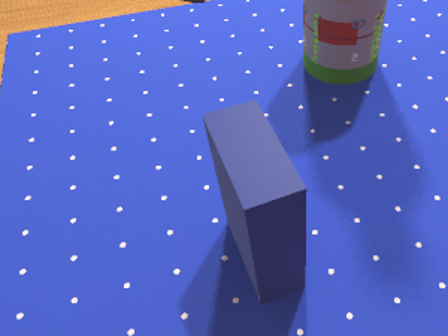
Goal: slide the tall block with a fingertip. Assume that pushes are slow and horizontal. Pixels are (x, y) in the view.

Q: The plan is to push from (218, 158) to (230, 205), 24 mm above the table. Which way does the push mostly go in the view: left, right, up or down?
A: down

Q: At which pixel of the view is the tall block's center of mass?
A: (258, 208)

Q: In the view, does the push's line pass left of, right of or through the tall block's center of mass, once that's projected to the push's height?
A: Left of it

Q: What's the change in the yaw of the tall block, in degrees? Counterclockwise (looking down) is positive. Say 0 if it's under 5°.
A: 7
